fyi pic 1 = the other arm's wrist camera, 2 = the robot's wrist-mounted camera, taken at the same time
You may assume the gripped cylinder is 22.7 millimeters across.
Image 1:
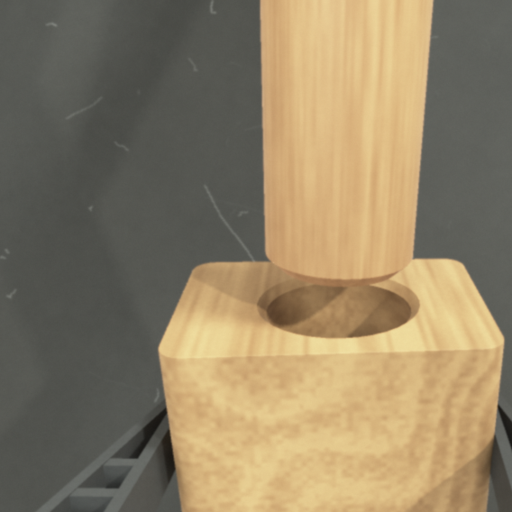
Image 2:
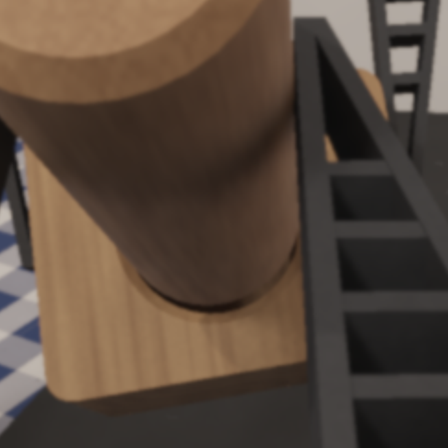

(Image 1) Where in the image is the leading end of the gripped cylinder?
(339, 263)

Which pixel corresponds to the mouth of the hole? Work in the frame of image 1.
(339, 302)

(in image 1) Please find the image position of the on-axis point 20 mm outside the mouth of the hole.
(337, 178)

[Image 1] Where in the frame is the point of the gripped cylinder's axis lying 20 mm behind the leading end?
(343, 133)

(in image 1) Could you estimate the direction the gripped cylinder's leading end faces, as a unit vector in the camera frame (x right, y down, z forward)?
[-0.06, 0.90, 0.43]

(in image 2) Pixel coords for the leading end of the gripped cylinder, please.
(210, 213)

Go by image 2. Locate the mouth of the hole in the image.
(212, 220)

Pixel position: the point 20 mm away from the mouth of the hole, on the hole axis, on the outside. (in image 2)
(208, 192)

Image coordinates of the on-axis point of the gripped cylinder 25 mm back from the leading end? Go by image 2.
(195, 175)

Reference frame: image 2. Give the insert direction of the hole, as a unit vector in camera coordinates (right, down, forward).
[-0.03, 0.39, 0.92]

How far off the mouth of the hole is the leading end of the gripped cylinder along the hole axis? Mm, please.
6.5 mm

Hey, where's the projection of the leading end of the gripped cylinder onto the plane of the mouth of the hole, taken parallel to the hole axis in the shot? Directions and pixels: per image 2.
(211, 222)

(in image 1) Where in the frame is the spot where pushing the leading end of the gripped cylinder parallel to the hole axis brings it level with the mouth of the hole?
(339, 301)

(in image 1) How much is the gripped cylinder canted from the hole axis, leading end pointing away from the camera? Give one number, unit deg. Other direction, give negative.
0

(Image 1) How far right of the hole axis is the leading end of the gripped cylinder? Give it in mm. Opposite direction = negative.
+0.1
